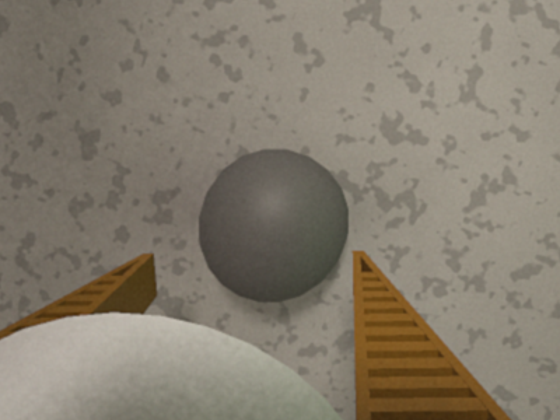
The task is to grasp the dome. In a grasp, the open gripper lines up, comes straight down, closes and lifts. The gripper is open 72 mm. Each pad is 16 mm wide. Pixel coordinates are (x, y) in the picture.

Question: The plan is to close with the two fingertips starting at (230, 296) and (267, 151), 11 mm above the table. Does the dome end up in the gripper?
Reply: Yes.
